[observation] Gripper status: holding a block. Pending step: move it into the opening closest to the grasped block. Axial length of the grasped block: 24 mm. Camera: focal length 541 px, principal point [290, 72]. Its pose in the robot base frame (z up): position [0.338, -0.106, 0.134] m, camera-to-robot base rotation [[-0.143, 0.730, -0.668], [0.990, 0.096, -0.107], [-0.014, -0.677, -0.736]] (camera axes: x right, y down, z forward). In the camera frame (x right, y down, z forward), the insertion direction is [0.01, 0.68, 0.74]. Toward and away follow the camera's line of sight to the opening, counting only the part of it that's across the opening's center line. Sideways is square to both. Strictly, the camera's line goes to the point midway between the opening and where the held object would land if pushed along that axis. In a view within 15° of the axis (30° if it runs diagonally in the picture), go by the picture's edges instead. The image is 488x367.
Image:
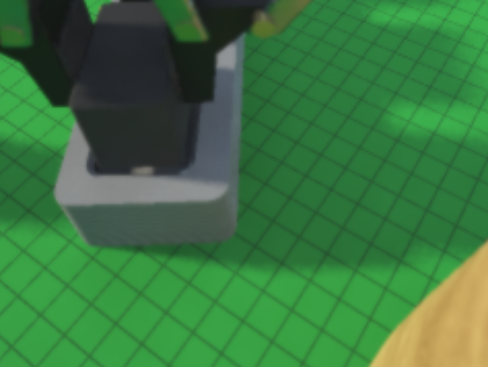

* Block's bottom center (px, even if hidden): [150, 113]
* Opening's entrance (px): [150, 110]
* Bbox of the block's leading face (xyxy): [101, 66, 193, 167]
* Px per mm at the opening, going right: 3.9
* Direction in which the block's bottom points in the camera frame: [0.01, 0.68, 0.74]
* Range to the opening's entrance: 14.9 cm

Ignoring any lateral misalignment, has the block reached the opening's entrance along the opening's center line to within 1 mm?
Yes
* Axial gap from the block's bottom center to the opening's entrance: 0.2 mm
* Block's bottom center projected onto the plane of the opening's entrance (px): [150, 113]
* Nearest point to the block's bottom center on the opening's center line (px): [150, 110]

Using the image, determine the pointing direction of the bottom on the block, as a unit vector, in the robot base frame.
[0.00, 0.00, -1.00]

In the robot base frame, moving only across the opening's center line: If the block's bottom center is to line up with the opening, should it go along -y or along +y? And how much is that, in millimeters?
-y, 0.5 mm

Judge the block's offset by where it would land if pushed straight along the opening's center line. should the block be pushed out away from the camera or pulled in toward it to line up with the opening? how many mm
pushed out away from the camera, 1.2 mm

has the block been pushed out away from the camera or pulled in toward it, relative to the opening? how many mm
pulled in toward the camera, 1.2 mm

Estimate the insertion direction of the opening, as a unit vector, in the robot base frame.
[0.00, 0.00, -1.00]

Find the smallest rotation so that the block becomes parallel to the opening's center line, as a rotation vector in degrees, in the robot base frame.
[0, 0, 0]

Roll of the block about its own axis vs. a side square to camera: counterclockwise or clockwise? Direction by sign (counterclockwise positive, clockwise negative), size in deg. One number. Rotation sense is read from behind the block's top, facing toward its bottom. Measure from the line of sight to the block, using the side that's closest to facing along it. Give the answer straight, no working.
-22

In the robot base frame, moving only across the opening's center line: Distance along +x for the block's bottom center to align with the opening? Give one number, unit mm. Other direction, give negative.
-1.1
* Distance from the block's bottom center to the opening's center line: 1.2 mm
